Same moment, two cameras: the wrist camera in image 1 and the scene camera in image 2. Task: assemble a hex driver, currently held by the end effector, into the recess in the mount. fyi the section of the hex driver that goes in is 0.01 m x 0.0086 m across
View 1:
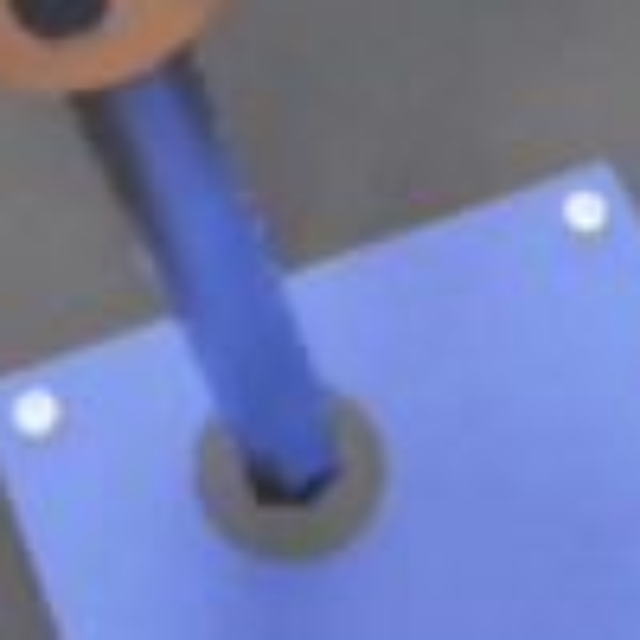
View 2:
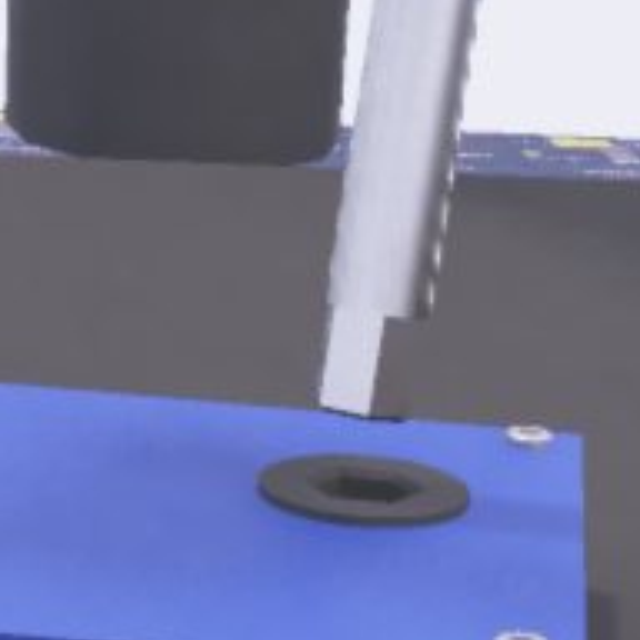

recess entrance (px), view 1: (288, 464)
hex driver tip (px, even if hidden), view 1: (290, 447)
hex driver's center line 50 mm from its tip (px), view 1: (183, 198)
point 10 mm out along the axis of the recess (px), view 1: (288, 426)
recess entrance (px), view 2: (364, 484)
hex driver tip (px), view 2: (360, 414)
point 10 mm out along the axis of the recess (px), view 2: (372, 383)
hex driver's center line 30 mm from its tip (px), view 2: (412, 96)
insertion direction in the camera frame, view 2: [-0.08, 0.93, 0.36]
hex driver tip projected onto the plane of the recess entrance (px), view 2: (355, 483)
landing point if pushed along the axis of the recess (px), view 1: (290, 472)
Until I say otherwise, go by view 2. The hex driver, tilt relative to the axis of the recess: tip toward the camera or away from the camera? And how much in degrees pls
toward, 8.8°
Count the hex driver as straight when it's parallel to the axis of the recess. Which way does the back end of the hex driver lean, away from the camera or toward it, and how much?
Away from the camera, 8.8 degrees.
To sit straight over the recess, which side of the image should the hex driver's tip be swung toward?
Right
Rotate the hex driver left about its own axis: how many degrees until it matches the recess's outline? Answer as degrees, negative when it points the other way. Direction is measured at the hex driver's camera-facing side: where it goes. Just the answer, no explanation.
-20.5
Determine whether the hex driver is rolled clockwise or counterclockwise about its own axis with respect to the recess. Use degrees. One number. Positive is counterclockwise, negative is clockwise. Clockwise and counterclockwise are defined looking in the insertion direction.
-20.5
